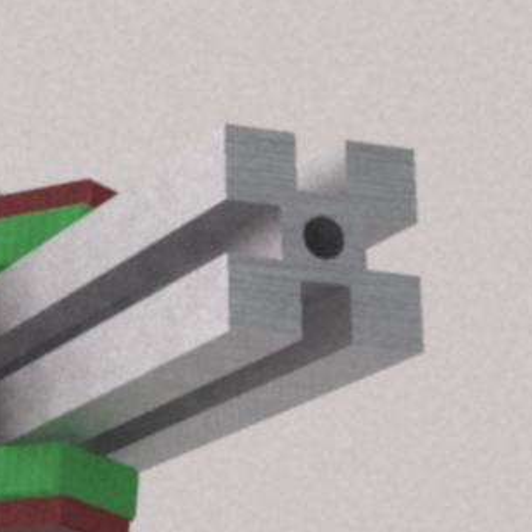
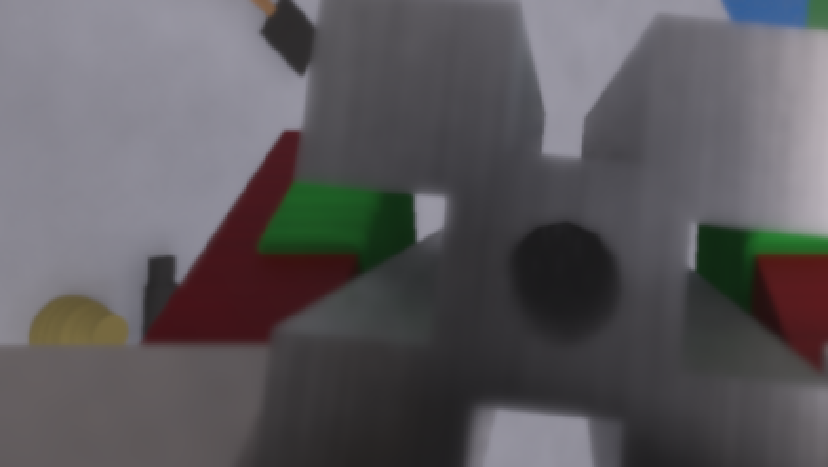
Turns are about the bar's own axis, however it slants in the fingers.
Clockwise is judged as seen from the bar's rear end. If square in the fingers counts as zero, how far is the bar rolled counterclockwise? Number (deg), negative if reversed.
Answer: -6

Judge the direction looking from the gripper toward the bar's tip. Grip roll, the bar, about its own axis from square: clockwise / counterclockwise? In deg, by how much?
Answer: 6 deg clockwise

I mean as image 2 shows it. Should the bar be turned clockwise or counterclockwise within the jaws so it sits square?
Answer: counterclockwise

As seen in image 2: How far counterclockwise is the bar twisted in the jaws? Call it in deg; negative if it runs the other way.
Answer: -6

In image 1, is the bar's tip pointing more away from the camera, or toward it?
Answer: toward
